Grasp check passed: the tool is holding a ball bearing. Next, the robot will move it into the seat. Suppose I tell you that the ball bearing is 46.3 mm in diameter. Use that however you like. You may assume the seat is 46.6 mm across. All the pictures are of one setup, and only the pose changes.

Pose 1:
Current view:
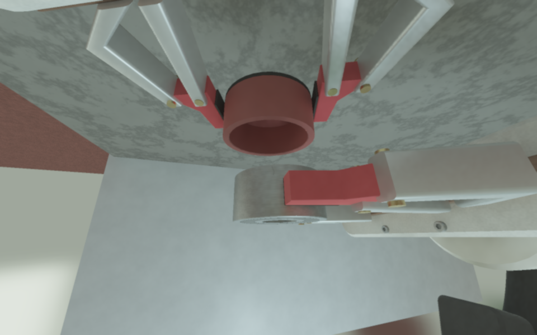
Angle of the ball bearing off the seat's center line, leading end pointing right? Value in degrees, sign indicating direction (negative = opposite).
-1
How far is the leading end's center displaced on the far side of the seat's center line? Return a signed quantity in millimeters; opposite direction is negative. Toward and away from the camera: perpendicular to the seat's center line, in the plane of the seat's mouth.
-3
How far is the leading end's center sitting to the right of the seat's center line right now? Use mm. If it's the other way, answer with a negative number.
5
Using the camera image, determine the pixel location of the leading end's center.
[277, 180]
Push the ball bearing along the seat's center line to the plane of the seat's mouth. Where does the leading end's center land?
[276, 138]
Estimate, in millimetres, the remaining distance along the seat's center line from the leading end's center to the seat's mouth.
25 mm

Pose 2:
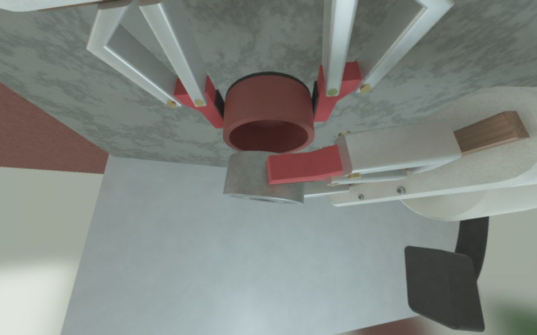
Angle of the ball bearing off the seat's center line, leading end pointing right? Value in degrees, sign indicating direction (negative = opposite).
7
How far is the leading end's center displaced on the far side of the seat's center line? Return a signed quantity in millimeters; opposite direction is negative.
5
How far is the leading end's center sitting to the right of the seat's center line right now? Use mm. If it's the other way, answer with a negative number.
-1
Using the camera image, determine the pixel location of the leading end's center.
[267, 164]
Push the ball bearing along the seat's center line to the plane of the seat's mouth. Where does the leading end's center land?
[267, 144]
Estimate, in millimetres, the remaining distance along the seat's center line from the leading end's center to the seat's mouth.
13 mm

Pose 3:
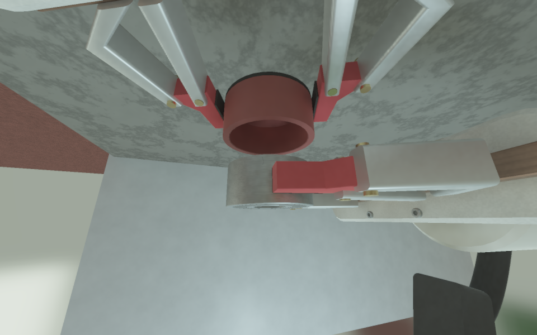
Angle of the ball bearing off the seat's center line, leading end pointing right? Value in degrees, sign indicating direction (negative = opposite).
0
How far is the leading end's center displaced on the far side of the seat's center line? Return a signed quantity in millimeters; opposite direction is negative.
0
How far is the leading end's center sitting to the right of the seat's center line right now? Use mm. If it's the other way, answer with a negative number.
0
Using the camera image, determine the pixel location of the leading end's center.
[269, 168]
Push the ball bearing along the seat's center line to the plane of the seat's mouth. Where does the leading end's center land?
[268, 140]
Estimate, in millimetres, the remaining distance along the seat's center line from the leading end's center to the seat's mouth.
17 mm

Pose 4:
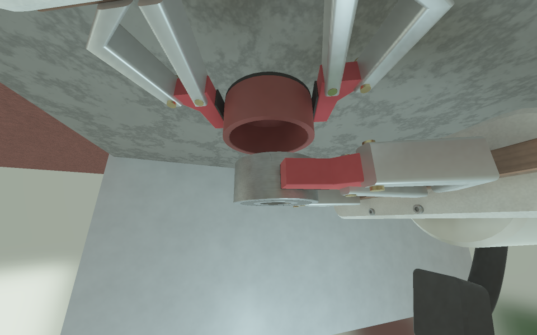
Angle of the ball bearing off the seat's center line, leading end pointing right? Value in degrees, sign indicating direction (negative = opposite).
0
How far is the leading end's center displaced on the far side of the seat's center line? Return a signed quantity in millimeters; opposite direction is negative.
2
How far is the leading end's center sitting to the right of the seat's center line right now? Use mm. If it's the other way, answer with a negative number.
3
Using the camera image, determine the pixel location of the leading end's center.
[274, 165]
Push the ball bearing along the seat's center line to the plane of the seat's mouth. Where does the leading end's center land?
[274, 142]
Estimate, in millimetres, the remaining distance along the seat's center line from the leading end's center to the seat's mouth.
15 mm

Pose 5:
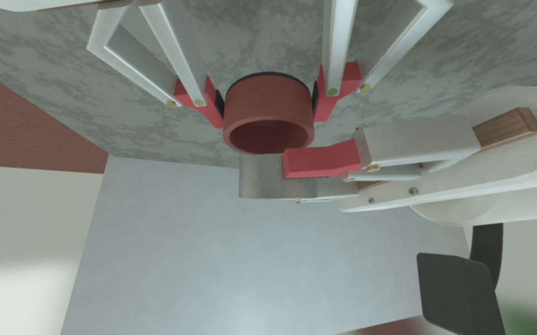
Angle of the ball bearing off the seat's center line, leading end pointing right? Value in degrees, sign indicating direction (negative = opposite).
1
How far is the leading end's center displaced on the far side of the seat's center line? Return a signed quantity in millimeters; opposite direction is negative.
5
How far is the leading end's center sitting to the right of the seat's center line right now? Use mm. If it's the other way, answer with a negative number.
5
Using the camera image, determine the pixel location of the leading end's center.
[277, 161]
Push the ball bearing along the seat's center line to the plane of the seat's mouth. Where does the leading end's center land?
[277, 144]
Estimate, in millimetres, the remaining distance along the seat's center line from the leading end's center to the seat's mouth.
12 mm

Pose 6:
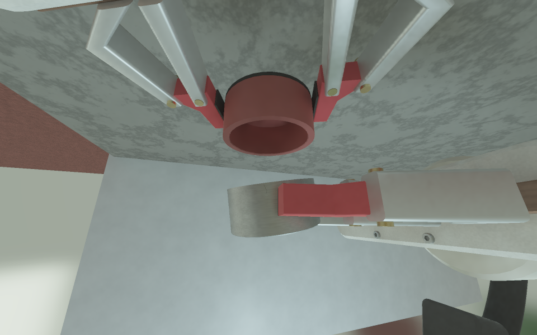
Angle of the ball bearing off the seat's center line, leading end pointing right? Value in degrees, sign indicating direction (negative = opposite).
-6
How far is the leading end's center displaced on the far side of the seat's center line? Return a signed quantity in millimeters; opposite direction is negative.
-3
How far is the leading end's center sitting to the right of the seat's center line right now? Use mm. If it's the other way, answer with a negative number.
1
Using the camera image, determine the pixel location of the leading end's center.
[270, 184]
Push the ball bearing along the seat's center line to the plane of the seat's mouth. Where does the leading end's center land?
[269, 138]
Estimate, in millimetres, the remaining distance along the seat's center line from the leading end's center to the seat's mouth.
27 mm
